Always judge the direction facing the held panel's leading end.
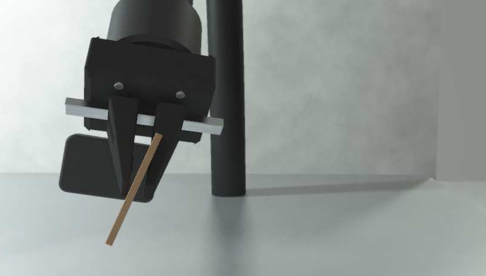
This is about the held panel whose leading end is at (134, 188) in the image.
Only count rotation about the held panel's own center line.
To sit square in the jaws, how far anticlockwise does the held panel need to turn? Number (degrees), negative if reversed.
17

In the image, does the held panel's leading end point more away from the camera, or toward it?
Toward
